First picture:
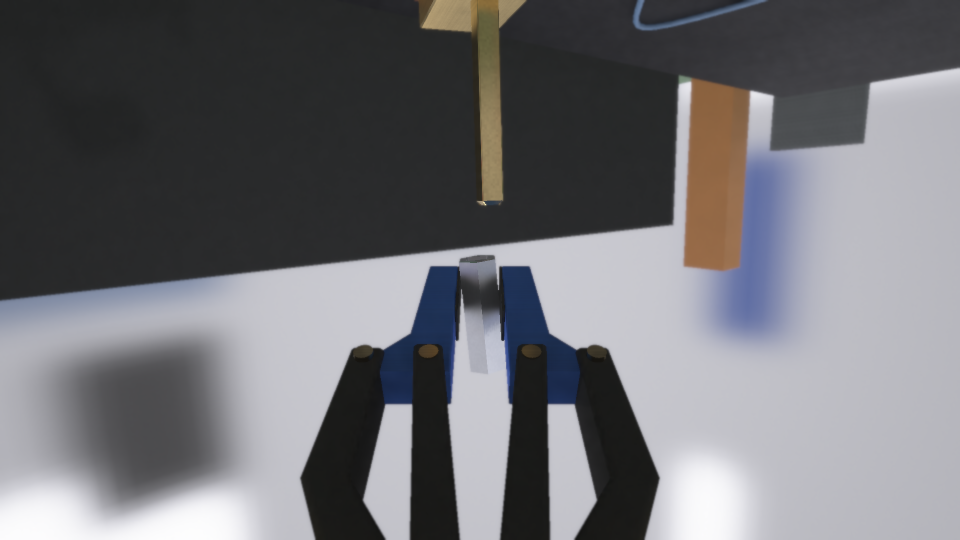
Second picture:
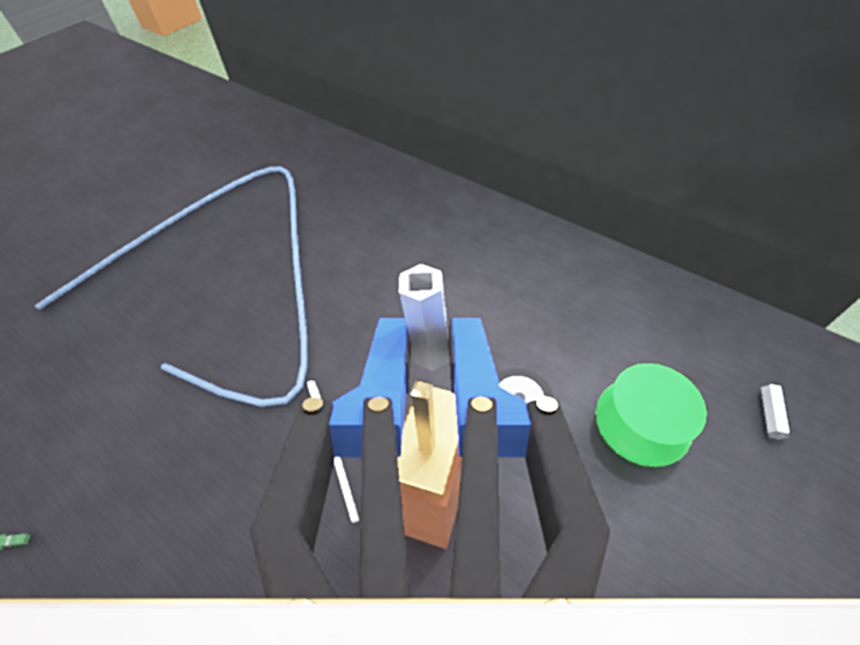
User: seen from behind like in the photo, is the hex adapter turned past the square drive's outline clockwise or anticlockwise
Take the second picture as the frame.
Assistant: anticlockwise
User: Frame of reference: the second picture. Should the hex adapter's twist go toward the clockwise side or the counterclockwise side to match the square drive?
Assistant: clockwise
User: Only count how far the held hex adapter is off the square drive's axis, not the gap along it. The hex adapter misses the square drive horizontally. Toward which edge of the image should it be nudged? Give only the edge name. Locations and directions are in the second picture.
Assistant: left
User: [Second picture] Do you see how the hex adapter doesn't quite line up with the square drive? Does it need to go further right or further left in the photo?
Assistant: It needs to go further left.
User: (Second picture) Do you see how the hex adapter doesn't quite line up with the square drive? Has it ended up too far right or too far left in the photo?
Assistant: It's ended up too far right.
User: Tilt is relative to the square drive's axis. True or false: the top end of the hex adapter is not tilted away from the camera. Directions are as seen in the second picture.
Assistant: False
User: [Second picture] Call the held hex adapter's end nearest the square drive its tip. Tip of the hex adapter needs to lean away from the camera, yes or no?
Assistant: Yes
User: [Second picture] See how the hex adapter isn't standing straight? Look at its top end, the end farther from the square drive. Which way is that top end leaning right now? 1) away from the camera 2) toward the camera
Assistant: 1
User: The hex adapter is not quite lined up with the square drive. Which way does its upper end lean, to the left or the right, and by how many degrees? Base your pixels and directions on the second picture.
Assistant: To the left, 4°
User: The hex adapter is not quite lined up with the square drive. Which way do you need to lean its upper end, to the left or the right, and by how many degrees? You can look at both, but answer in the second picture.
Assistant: To the right, 4°
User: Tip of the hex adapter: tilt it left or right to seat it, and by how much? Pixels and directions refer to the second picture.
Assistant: Left by 4°
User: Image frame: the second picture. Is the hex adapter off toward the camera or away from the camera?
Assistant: away from the camera
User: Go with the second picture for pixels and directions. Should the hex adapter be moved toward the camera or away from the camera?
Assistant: toward the camera
